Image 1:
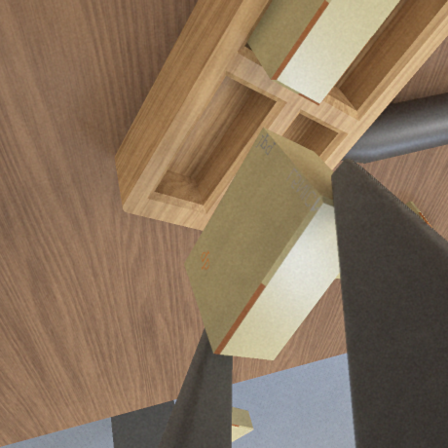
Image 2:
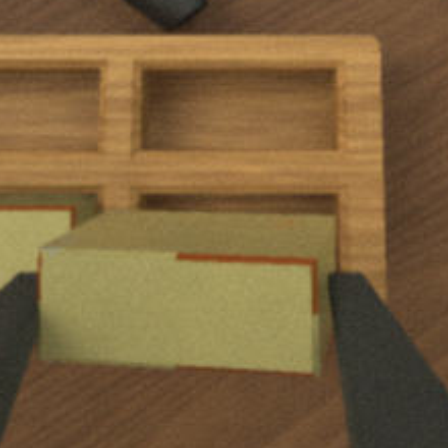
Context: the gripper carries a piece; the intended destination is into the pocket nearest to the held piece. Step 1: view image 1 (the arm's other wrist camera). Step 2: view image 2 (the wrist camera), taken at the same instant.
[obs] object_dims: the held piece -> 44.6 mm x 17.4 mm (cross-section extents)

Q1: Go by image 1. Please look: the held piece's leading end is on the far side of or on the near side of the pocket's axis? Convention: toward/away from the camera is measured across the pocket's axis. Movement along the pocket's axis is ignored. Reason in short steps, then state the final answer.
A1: Leading end at (246, 207), pocket at (214, 151)
Gap along the axis ≈ 29.4 mm
Pushed straight in, it lands at (220, 144)
Its miss has a component of 4.9 px to the near side
Scale that way ≈ 2.49 px/mm
Offset = 4.9 / 2.49 = 2.0 mm
Answer: near side

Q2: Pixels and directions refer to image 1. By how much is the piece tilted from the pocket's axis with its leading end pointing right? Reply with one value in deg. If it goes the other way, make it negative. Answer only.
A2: -5

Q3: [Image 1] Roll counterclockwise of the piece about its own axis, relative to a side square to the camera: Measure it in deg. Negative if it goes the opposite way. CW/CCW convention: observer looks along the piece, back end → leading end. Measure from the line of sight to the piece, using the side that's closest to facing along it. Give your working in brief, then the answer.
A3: Across its leading end, its midline runs from (211, 265) to (286, 141)
Square to the camera, that would run from (179, 246) to (312, 169)
So it's rolled about 34° counterclockwise
Answer: 34

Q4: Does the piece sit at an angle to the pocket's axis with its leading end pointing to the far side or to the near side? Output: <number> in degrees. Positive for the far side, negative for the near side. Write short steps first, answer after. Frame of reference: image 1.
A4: Leading end at (246, 207)
30 mm back along its center line: (287, 276)
If it were straight, that would be at (282, 293)
The difference has a component of 11.9 px to the near side
At about 2.28 px/mm, that's 11.9 / 2.28 = 5.2 mm
Its back end leans asin(5.2 / 30) = 10° that way, so its leading end points to the far side
Answer: 10
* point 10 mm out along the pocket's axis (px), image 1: (222, 171)
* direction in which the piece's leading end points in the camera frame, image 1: [-0.36, -0.57, 0.74]
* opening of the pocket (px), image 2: (238, 237)
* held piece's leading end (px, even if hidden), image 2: (220, 257)
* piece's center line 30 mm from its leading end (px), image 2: (180, 302)
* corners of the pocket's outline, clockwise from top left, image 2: (138, 194), (340, 194), (341, 281), (136, 281)
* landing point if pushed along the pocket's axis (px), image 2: (224, 236)
